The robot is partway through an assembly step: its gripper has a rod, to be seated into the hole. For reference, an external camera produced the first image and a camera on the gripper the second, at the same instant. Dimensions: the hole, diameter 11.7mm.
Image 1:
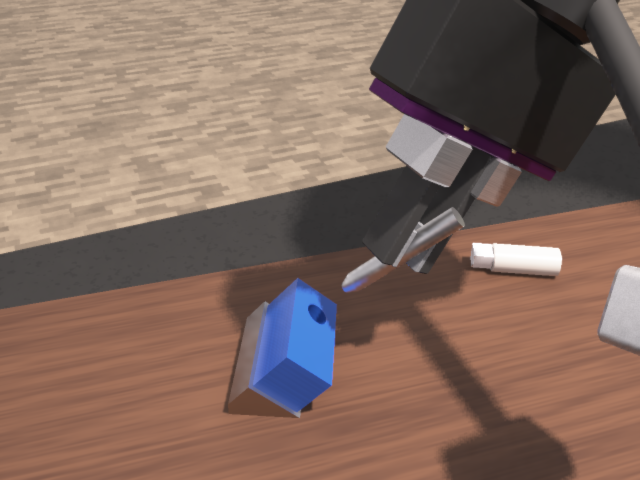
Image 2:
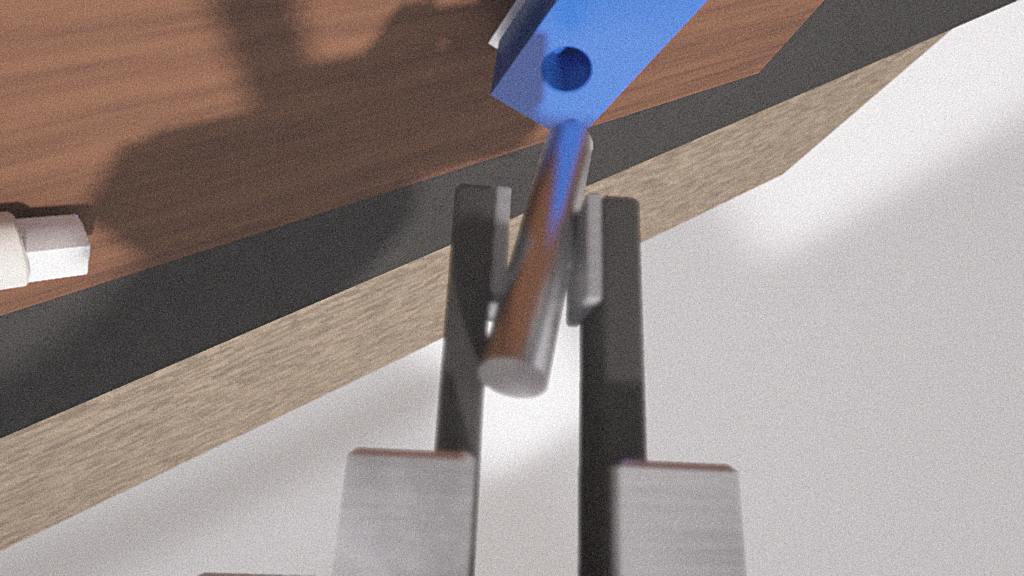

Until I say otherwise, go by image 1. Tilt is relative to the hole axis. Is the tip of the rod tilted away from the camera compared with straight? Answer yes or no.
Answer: no
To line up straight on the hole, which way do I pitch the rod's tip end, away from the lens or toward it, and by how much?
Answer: Away from the lens, 4°
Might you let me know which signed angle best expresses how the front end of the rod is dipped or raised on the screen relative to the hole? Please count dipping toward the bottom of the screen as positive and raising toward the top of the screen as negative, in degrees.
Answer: -8°
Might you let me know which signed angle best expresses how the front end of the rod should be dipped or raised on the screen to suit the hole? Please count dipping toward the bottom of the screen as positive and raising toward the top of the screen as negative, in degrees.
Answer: +8°
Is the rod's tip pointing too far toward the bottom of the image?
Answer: No
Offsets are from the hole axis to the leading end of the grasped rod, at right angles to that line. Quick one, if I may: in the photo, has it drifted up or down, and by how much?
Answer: Up, 1 mm
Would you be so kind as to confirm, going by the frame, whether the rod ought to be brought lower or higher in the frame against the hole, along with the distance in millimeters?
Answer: Lower, 1 mm
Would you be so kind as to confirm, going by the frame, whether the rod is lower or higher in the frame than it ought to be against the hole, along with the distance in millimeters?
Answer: Higher, 1 mm
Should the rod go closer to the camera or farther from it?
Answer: Farther
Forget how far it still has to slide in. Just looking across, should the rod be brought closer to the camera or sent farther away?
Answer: farther away
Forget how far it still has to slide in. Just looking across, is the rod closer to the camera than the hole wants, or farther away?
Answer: closer
